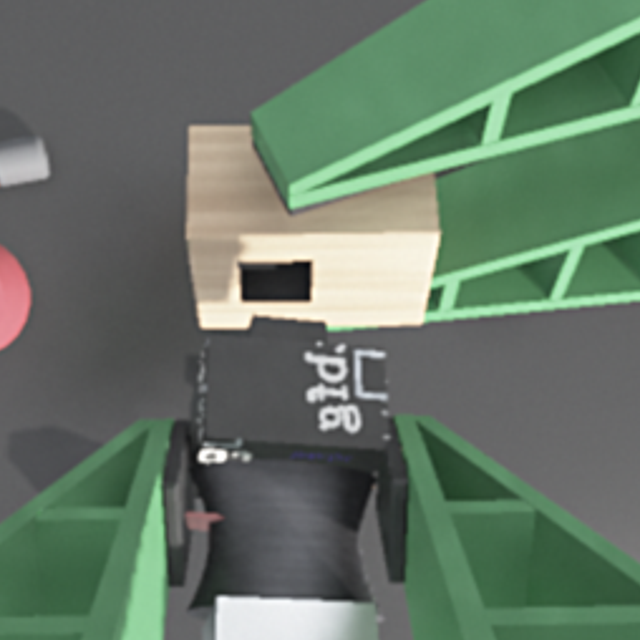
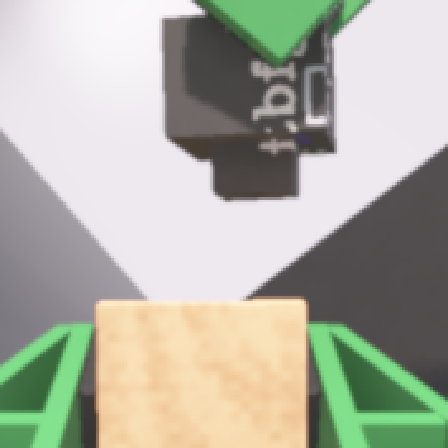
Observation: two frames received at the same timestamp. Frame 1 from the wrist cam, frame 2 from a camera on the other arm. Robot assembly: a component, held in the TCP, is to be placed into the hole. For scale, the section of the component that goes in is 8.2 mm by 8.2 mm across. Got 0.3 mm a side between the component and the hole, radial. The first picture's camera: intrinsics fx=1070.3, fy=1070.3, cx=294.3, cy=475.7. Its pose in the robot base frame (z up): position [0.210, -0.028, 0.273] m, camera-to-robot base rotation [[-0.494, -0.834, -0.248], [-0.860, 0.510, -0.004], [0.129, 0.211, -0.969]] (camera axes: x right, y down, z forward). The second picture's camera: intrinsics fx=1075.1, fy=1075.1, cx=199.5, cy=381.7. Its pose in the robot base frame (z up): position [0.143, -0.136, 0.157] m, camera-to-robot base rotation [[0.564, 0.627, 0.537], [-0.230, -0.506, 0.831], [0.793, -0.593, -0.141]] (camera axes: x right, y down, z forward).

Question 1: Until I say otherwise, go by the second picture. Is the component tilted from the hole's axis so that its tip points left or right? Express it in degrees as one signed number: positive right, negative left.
+1

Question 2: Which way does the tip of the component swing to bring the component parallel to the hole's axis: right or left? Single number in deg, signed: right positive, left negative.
-1

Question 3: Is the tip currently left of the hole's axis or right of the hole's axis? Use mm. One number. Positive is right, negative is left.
+5.6

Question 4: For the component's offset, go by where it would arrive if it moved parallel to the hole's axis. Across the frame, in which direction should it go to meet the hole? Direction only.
left

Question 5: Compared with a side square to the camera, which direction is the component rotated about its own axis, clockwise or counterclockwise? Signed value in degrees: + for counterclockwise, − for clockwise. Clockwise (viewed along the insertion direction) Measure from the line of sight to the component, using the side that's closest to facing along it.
-7

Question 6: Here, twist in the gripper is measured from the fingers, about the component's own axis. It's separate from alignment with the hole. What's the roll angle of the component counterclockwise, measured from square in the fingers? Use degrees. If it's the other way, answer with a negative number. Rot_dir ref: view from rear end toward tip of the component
-12

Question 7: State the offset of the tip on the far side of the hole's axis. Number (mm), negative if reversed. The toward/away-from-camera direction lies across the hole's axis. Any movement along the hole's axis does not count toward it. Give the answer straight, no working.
-0.3

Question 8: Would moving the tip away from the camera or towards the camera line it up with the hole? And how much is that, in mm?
0.3 mm away

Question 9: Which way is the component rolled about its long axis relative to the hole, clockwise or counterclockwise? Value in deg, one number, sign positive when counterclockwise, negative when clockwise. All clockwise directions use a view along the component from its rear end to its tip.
-12

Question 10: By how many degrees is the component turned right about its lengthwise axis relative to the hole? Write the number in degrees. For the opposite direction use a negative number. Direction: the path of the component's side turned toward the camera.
-12

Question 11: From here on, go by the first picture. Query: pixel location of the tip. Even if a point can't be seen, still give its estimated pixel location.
(282, 335)

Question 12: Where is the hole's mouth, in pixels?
(275, 282)

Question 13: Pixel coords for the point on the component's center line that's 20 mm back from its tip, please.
(284, 507)

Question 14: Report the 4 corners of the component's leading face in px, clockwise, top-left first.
(252, 313), (324, 320), (309, 356), (241, 350)

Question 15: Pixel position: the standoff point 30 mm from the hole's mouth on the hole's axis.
(279, 519)

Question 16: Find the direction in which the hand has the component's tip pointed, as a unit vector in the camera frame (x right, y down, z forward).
[-0.02, -0.92, 0.39]

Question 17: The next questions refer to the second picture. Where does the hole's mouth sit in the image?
(204, 302)

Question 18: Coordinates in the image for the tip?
(257, 196)

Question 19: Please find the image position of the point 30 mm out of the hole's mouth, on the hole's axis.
(201, 8)

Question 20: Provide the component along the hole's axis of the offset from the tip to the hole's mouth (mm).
10.8

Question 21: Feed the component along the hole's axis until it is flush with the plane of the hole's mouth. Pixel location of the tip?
(257, 301)

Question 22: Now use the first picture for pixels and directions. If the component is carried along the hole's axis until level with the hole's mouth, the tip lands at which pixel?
(280, 254)
